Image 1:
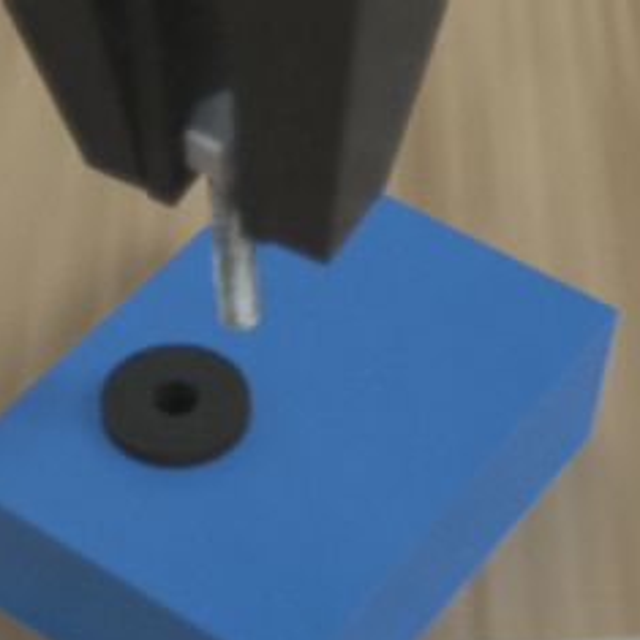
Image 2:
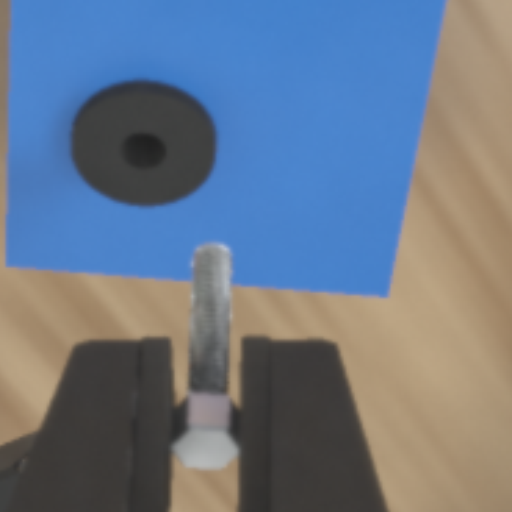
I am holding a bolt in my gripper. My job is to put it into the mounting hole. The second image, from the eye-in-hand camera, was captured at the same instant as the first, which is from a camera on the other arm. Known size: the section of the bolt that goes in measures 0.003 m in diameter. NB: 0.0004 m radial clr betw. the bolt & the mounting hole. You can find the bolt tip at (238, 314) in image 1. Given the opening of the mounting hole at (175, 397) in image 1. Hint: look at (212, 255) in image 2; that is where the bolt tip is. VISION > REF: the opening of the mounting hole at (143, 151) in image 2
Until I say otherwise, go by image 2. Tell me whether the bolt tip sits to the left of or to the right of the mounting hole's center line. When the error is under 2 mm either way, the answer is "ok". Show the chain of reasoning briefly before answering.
Tip at (212, 255), mounting hole at (143, 151)
Gap along the axis ≈ 12.2 mm
Pushed straight in, it lands at (217, 153)
Its miss has a component of 74.0 px right
Scale that way ≈ 12.51 px/mm
Offset = 74.0 / 12.51 = 5.9 mm
=> Right
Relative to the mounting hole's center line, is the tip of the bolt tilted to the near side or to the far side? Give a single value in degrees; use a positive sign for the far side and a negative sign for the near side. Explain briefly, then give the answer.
If it were straight, the bolt would be seen about 42° from end-on
It's seen about 46° from end-on
Its tail end leans 46 - 42 = 4° to the far side, so its tip points to the near side
=> -4
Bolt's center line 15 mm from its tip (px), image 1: (228, 157)
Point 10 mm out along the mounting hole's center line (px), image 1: (170, 304)
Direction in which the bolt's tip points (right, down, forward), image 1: [0.02, 0.49, 0.87]
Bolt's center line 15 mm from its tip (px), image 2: (207, 412)
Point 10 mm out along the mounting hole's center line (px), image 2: (135, 234)
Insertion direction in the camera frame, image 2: [-0.01, -0.63, 0.78]
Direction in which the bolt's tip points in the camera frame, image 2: [-0.02, -0.68, 0.73]
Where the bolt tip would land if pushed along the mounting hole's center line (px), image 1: (239, 429)
